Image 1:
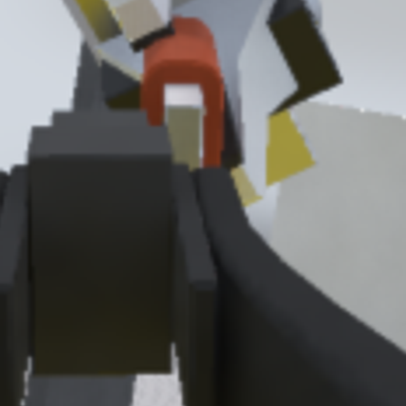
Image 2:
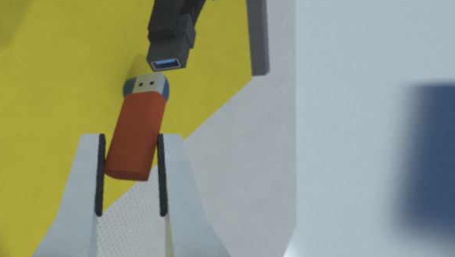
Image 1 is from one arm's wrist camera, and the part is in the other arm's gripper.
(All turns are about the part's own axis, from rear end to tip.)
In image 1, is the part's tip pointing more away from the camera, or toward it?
toward
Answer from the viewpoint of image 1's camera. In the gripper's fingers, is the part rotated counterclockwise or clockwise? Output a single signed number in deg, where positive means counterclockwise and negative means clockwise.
-29
